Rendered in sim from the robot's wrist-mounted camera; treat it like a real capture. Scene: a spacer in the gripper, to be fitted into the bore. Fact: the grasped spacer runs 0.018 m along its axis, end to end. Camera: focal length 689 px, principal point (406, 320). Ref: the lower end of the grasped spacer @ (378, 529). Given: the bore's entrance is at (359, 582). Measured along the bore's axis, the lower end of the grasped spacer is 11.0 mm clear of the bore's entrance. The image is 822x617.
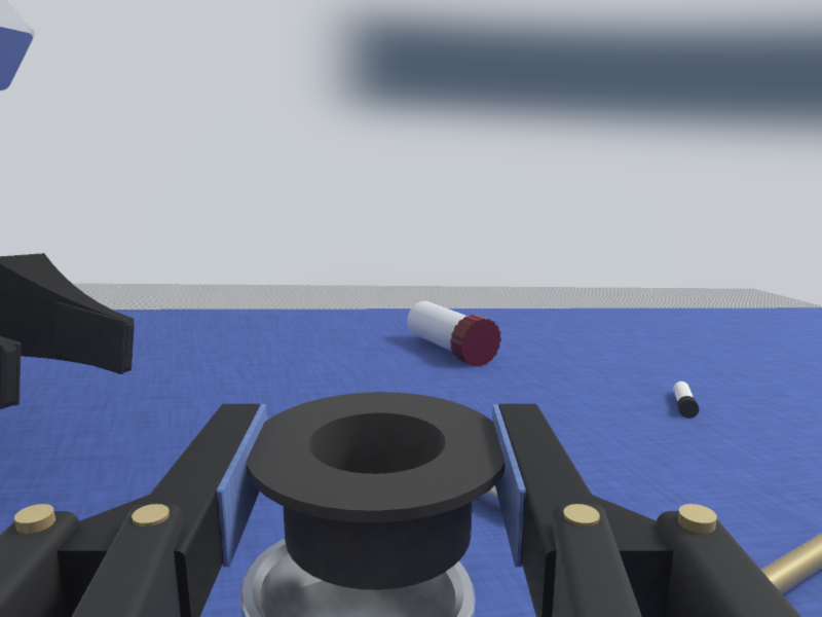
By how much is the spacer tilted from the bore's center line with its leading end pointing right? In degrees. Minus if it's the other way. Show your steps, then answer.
Leading end at (378, 529)
10 mm back along its center line: (377, 481)
If it were straight, that would be at (381, 480)
The difference has a component of 3.5 px left
At about 5.49 px/mm, that's 3.5 / 5.49 = 0.6 mm
Its tail end leans asin(0.6 / 10) = 3° that way, so its leading end points right
Final answer: 3
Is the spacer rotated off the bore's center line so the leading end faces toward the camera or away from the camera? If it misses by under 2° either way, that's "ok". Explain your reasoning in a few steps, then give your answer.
If it were straight, the spacer would be seen about 60° from end-on
It's seen about 57° from end-on
Its tail end leans 60 - 57 = 3° toward the camera, so its leading end points away from the camera
Final answer: away
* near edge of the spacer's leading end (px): (376, 589)
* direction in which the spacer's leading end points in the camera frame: [0.00, 0.96, 0.27]
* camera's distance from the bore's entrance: 14.0 cm
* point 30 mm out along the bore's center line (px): (367, 434)
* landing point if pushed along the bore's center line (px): (375, 582)
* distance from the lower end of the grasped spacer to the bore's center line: 3.0 mm
